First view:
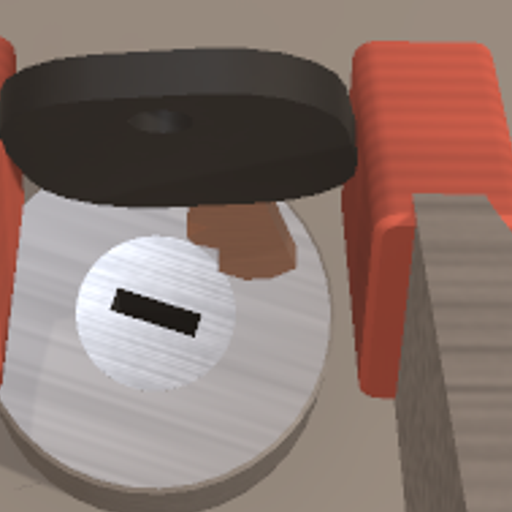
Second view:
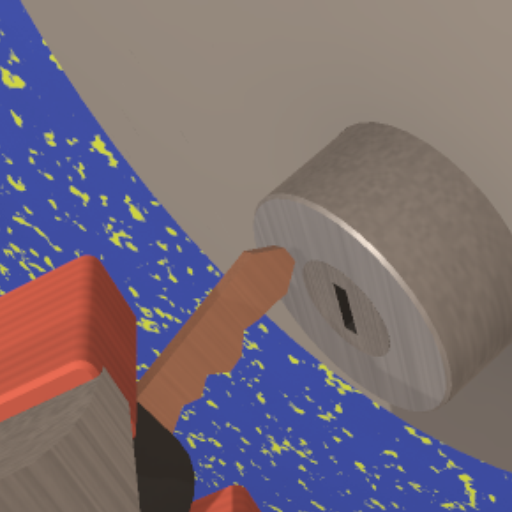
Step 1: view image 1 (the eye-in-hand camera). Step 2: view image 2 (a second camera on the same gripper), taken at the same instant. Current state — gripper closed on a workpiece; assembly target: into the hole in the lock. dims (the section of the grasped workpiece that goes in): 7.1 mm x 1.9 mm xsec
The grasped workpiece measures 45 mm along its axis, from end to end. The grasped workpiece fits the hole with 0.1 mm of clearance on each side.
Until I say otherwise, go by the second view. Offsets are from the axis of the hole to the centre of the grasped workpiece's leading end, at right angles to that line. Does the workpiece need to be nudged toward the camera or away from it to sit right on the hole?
Away from it
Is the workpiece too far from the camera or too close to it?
Too close to the camera, by 2 mm.
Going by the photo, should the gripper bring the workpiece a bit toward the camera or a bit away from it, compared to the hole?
A bit away from the camera, 2 mm.
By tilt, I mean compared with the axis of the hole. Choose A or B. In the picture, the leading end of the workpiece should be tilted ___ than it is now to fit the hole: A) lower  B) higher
A
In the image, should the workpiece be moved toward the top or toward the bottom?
Bottom
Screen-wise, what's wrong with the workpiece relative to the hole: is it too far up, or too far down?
It's too far up on the screen.
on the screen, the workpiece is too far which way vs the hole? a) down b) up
b
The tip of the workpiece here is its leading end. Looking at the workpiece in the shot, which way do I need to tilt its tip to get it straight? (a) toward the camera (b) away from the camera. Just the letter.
b
